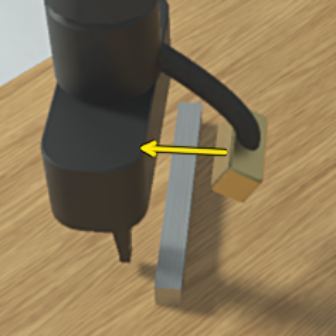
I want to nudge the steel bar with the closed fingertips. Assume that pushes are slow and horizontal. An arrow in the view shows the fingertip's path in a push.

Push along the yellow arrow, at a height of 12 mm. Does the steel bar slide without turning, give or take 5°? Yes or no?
No
